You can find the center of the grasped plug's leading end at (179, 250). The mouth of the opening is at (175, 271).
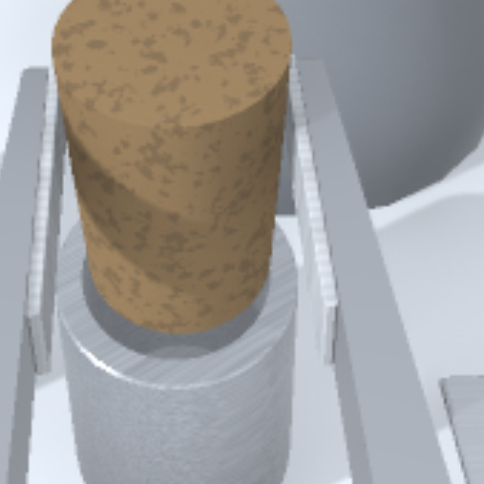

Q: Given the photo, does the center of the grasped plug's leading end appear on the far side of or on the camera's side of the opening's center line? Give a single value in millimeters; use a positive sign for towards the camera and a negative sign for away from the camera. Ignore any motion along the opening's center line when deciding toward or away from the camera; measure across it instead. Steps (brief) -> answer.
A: Leading end at (179, 250), opening at (175, 271)
Gap along the axis ≈ 11.8 mm
Pushed straight in, it lands at (181, 299)
Its miss has a component of 28.3 px towards the camera
Scale that way ≈ 5.63 px/mm
Offset = 28.3 / 5.63 = 5.0 mm
=> 5.0
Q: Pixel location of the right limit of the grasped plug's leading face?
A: (270, 246)
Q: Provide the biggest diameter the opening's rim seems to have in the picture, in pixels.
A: 188
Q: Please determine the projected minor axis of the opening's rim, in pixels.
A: 163
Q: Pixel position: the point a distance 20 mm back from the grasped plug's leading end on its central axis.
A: (175, 157)
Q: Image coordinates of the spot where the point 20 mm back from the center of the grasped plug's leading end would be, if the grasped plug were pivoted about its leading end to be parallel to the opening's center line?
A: (175, 157)
